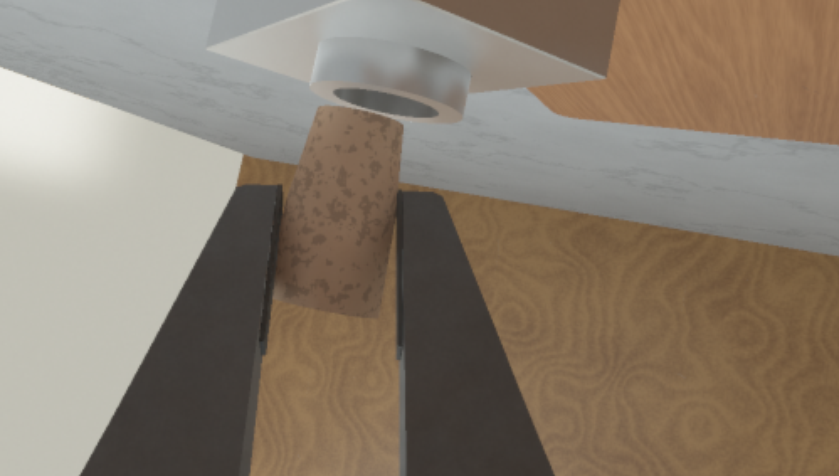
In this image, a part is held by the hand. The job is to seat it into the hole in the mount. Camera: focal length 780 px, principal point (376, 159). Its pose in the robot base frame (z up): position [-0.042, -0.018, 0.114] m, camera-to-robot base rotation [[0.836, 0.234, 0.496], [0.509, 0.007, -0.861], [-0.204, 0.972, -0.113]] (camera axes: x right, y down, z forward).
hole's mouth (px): (385, 103)
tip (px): (360, 117)
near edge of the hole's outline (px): (388, 93)
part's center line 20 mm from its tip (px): (335, 235)
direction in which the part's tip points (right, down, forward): [0.20, -0.97, 0.11]
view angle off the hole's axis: 79 degrees
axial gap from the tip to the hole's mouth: 3.7 mm
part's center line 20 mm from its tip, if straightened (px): (335, 235)
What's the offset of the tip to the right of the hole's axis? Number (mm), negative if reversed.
-3.7
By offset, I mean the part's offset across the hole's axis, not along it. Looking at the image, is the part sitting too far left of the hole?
Yes
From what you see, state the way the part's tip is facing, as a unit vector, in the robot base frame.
[0.00, 0.00, -1.00]
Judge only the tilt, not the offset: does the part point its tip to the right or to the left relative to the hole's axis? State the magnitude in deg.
0 degrees
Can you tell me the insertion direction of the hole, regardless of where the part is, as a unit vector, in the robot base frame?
[0.00, 0.00, -1.00]
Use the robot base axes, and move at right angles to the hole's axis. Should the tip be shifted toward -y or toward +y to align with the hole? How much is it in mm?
0.6 mm -y
